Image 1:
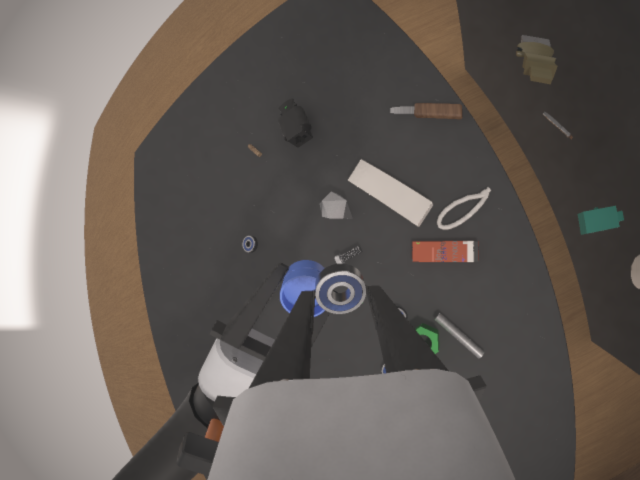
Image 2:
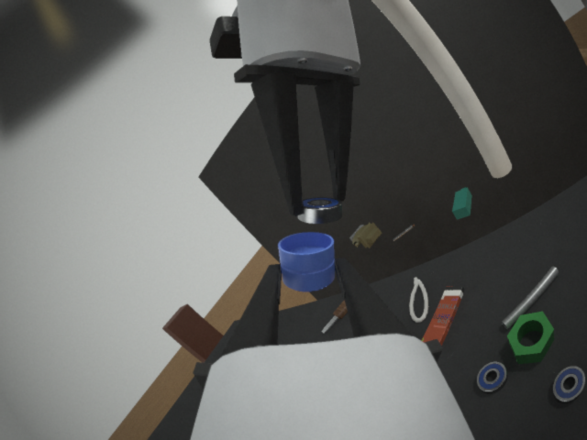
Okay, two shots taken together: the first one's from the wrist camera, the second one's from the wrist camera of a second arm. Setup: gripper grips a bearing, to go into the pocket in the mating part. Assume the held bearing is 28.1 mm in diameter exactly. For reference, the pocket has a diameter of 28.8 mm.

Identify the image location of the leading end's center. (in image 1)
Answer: (339, 285)

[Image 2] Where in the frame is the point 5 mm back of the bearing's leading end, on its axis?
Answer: (319, 208)

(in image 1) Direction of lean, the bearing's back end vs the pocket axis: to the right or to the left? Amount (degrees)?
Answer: Right, 1°

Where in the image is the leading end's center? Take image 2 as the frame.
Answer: (320, 216)

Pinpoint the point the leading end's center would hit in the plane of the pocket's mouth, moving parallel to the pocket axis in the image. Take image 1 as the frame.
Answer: (338, 279)

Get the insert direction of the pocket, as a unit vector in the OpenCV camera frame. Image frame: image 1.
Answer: [0.01, -0.32, 0.95]

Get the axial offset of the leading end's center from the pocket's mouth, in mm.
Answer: 7.5 mm

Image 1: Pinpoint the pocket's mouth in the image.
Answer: (304, 297)

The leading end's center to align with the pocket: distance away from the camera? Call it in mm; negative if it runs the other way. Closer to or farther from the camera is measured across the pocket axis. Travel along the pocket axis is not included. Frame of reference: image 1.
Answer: +13.1

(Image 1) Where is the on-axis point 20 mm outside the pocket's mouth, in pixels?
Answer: (303, 316)

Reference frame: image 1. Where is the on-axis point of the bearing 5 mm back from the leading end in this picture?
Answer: (340, 290)

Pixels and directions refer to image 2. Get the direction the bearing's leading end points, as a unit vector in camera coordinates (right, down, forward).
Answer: [0.06, 0.95, 0.30]

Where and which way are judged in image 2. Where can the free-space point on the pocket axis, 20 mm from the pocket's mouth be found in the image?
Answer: (302, 207)

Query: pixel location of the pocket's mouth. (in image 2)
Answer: (305, 242)

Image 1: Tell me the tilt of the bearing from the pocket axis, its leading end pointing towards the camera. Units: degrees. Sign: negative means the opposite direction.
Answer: +2

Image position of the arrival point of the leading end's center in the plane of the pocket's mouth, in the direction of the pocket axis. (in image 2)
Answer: (320, 227)

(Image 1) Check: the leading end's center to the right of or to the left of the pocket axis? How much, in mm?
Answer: Right, 20.6 mm

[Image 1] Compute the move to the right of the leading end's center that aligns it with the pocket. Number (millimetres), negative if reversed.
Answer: -20.6
